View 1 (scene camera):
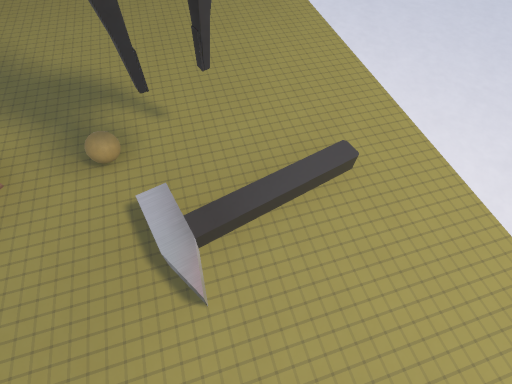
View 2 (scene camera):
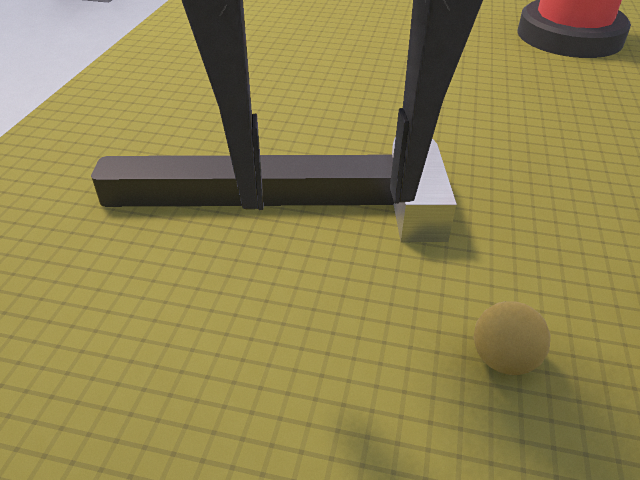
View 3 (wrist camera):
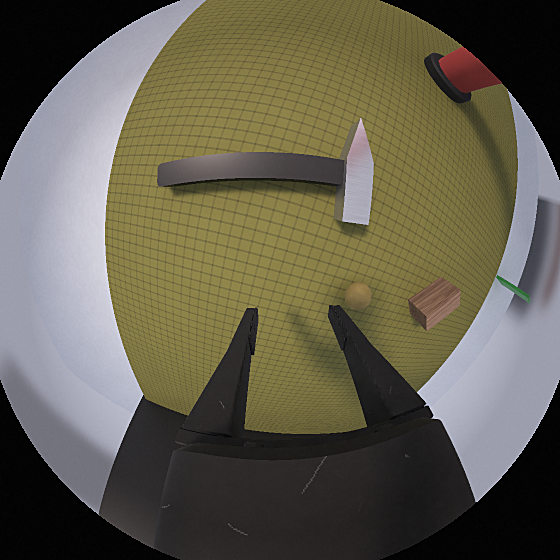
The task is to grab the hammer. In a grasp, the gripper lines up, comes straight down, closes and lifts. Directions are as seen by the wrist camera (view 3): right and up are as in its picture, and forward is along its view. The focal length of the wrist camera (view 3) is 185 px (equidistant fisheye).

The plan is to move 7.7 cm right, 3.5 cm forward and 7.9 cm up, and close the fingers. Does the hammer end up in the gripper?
No.
